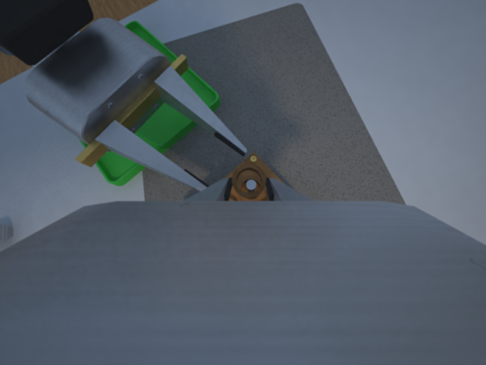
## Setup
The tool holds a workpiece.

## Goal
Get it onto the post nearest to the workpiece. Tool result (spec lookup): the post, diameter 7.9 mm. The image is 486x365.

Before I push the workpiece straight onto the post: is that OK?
Yes. It's lined up and straight, so guide it straight on.

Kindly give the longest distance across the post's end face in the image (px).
10

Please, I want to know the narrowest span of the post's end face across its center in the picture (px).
10

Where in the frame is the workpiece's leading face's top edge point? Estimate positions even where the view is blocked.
(249, 166)

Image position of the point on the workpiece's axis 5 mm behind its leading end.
(249, 180)

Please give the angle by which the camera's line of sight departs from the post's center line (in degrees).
9

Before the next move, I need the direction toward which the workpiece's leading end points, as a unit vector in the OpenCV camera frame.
[0.00, 0.18, 0.98]

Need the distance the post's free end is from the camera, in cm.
15.8 cm

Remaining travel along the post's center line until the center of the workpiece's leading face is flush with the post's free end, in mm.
Can't tell exactly when looking along the axis: about 0 to 9 mm. A side view would help.

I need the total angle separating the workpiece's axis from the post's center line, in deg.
0
